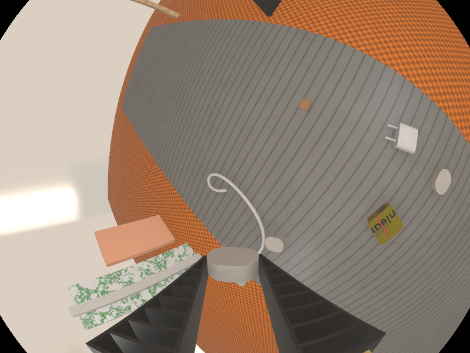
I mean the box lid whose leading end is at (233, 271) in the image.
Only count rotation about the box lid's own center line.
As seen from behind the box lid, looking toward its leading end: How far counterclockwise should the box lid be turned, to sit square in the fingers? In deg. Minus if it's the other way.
+10.9
